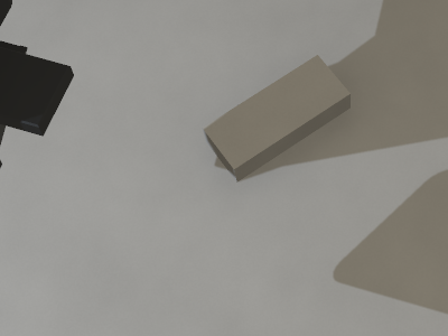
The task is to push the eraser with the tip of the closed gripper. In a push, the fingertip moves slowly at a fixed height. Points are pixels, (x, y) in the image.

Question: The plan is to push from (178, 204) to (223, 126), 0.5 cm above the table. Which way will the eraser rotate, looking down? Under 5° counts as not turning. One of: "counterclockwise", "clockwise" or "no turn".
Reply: clockwise
